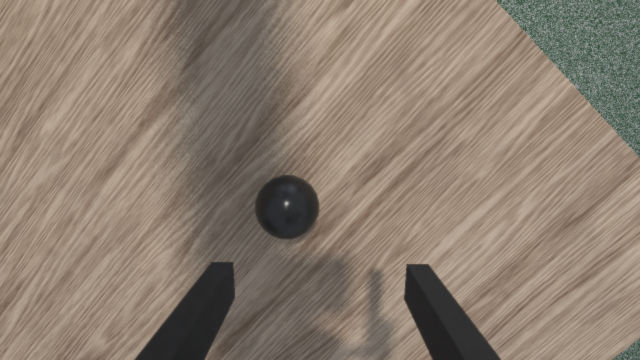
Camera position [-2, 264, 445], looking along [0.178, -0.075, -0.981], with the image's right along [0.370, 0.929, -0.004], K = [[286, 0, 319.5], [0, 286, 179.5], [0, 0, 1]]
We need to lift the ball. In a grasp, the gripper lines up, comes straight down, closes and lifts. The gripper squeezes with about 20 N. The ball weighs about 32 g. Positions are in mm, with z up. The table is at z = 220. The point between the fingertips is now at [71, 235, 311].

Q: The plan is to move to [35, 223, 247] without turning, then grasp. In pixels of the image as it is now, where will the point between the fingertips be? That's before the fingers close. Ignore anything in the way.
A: [286, 194]

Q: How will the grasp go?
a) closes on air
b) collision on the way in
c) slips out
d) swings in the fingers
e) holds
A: e

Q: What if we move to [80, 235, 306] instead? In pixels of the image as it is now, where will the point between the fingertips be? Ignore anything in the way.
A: [325, 288]

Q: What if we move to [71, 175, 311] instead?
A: [215, 316]

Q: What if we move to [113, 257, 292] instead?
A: [379, 309]

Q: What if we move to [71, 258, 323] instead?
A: [365, 276]

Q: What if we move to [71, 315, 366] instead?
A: [563, 288]

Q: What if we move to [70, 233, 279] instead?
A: [315, 251]

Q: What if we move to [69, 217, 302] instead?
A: [288, 278]

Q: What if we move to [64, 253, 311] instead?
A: [348, 255]
